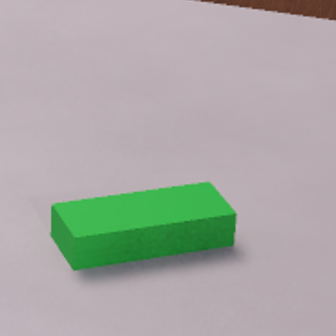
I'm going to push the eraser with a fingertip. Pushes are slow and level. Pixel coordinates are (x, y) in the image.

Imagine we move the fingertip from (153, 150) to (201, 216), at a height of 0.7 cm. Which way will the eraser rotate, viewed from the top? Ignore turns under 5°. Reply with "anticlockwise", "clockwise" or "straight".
clockwise
